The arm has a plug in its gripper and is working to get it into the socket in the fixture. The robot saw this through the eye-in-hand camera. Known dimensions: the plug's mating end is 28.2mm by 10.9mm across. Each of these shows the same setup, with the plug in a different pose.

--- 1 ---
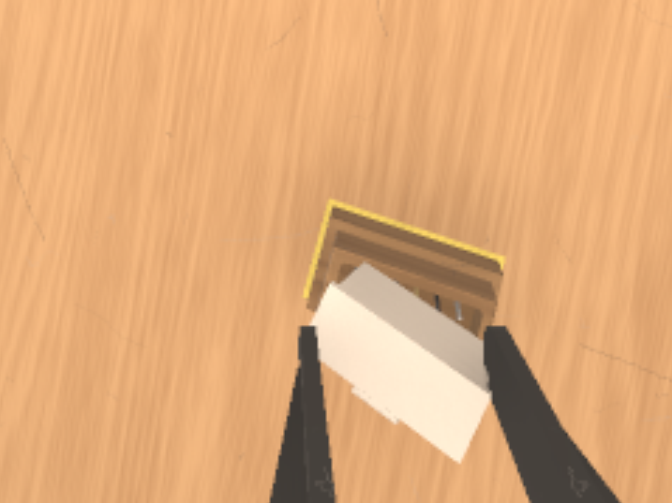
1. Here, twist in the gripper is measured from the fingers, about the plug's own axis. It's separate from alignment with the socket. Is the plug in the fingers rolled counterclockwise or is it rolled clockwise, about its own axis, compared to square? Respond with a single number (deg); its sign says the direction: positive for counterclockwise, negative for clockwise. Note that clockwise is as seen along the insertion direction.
-29
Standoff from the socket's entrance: 5.2 mm

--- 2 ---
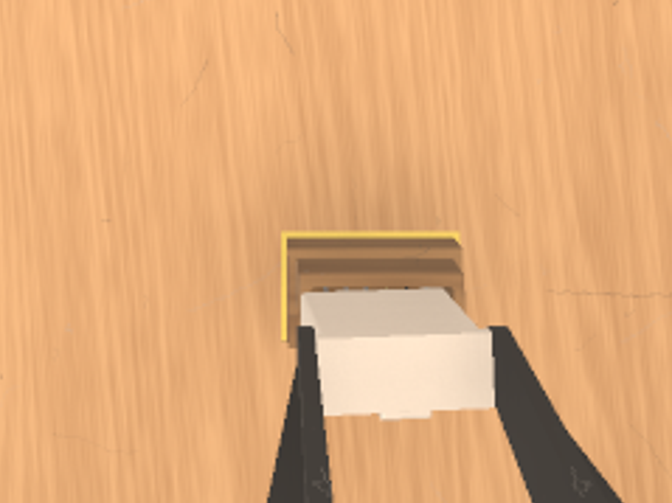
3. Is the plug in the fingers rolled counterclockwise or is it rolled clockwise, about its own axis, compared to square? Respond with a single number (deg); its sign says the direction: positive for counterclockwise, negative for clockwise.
0
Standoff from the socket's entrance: 5.3 mm

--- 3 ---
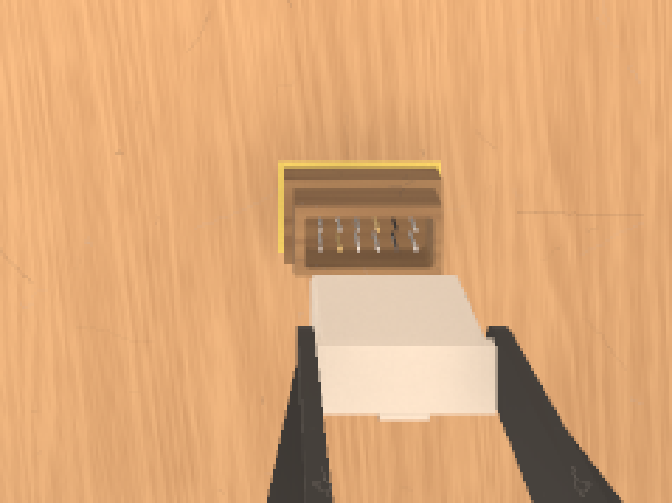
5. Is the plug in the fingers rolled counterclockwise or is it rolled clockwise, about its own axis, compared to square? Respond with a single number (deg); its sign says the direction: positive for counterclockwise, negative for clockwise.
0
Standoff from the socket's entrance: 24.5 mm

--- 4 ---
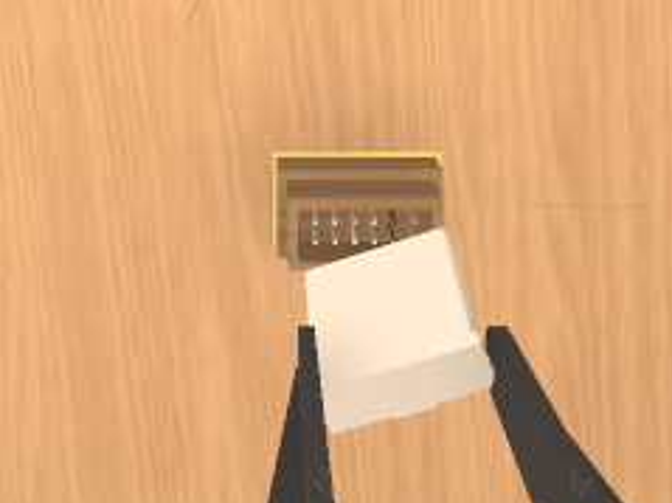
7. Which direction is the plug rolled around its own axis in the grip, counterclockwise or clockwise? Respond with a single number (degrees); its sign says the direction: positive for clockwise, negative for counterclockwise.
-22
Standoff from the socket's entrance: 17.3 mm

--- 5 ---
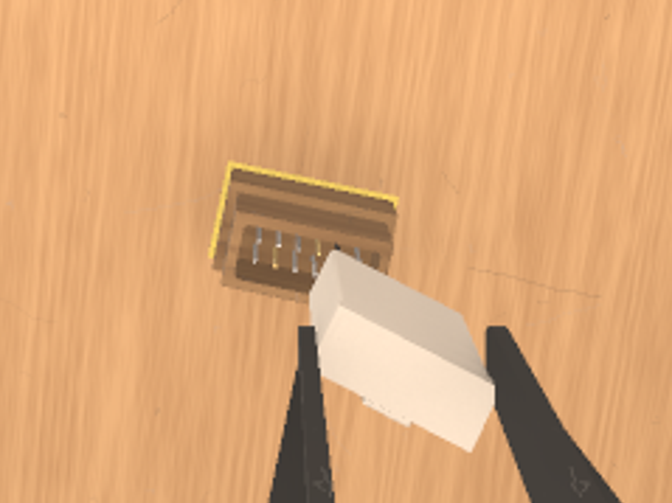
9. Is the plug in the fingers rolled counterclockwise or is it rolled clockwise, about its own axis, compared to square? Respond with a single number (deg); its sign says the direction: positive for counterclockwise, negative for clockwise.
-27
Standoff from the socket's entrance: 10.1 mm

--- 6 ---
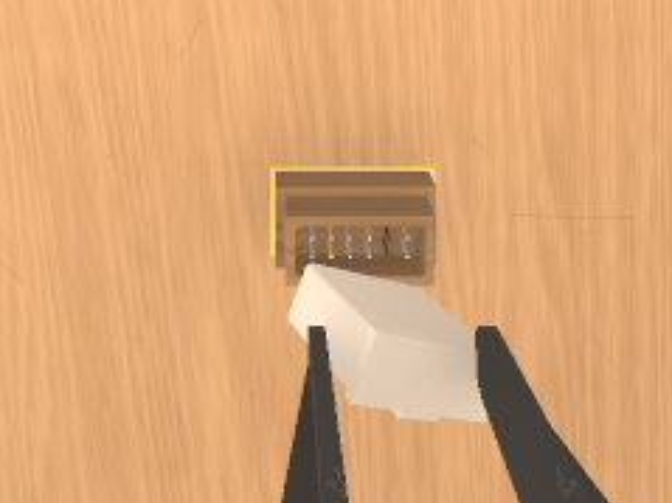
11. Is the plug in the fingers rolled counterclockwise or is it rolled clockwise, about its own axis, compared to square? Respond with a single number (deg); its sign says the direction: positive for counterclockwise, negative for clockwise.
-24
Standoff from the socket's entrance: 25.0 mm
